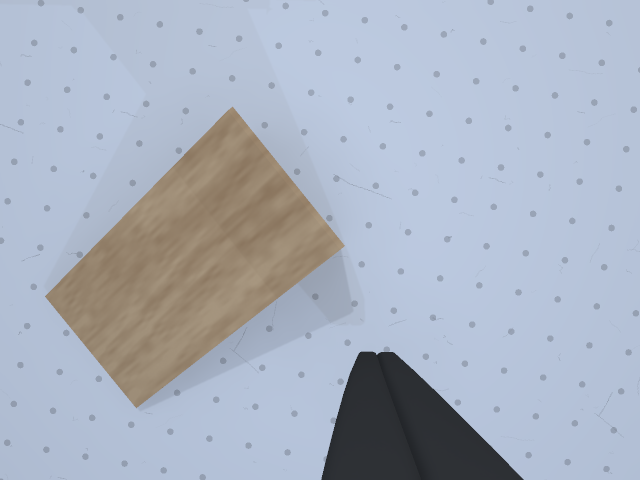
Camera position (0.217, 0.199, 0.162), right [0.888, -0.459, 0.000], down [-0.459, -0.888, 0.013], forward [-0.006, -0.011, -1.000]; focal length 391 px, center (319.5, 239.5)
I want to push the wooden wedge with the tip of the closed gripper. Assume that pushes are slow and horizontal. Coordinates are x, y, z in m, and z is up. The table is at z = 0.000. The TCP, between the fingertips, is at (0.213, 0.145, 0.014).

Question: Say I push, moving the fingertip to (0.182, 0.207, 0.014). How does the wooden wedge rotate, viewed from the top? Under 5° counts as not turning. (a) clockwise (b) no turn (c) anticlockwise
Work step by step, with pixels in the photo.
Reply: The push goes from (376, 364) to (229, 258).
In the photo, it goes mostly left.
The center of mass is at (215, 247).
The push's line passes through the center of mass.
Pushing left, through the center of mass, slides it with almost no turn.
Answer: b
